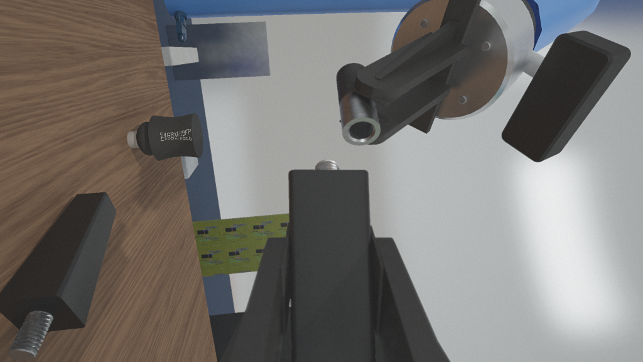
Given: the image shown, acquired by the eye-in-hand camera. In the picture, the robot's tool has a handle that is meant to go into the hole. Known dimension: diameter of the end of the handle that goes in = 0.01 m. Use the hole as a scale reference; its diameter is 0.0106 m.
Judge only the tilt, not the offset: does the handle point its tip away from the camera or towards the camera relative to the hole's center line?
away
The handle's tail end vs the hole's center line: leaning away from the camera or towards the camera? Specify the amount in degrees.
10 degrees towards
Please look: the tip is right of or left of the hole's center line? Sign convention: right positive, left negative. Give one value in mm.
-16
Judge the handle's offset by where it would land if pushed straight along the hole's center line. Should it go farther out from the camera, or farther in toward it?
Farther out from the camera, 3 mm.
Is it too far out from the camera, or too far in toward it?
Too far in toward the camera, 3 mm.
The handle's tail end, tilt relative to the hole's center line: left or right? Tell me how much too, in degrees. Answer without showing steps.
1 degree left
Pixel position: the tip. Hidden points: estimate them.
[327, 168]
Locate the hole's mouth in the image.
[361, 132]
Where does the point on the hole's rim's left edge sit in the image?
[349, 133]
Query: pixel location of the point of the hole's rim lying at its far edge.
[361, 140]
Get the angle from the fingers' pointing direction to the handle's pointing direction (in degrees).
21
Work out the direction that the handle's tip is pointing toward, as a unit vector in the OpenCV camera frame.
[0.00, -0.64, 0.77]
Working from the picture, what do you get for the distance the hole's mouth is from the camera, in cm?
16.0 cm
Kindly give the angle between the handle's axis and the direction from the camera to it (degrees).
39
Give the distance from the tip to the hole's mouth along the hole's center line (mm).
21
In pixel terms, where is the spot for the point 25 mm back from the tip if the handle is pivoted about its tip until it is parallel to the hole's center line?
[330, 222]
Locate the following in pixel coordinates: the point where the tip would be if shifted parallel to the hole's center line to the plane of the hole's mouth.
[324, 131]
